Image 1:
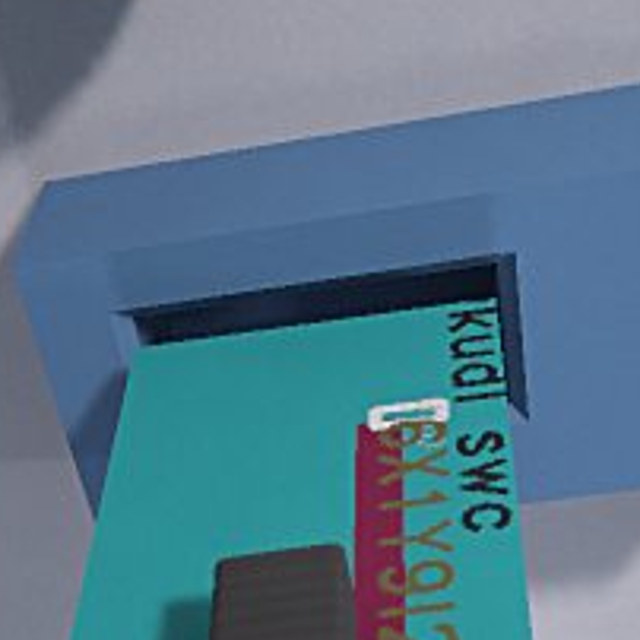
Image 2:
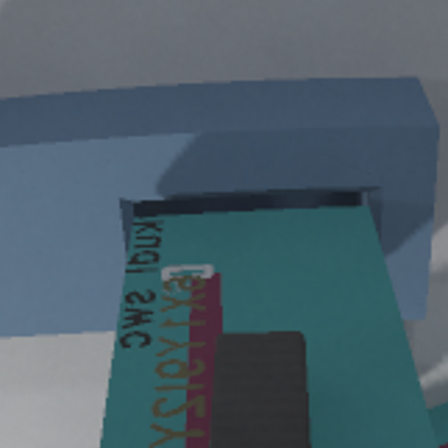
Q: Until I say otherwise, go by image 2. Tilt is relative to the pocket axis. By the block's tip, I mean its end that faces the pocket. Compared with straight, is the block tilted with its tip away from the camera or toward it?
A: It's tilted with its tip away from the camera.

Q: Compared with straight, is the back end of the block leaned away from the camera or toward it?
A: Toward the camera
